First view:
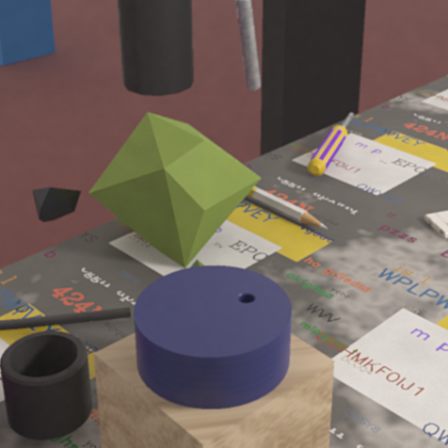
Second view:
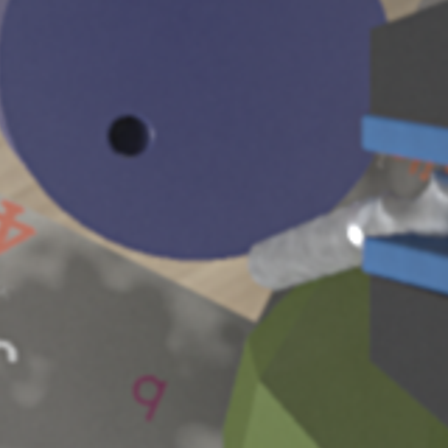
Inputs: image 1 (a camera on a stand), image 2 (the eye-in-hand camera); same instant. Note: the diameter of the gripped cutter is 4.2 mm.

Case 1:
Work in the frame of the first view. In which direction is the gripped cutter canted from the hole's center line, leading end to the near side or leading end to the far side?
far side

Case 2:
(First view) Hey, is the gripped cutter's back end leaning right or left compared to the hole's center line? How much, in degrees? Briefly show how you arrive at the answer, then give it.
Leading end at [253, 86]
20 mm back along its center line: [246, 28]
If it were straight, that would be at [254, 19]
The difference has a component of 7.7 px left
At about 3.6 px/mm, that's 7.7 / 3.6 = 2.1 mm
Its back end leans asin(2.1 / 20) = 6° that way, so its leading end points right
Answer: 6 deg left

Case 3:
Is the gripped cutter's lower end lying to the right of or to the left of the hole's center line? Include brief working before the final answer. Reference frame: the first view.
Leading end at [253, 86], hole at [246, 297]
Gap along the axis ≈ 73.5 mm
Pushed straight in, it lands at [251, 297]
Its miss has a component of 4.7 px right
Scale that way ≈ 3.05 px/mm
Offset = 4.7 / 3.05 = 1.5 mm
Answer: right
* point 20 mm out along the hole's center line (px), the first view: [246, 245]
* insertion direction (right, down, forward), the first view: [-0.01, 0.90, 0.43]
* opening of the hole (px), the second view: [130, 136]
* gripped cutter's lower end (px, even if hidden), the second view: [270, 265]
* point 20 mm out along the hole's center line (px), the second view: [161, 160]
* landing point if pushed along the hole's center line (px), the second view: [119, 142]
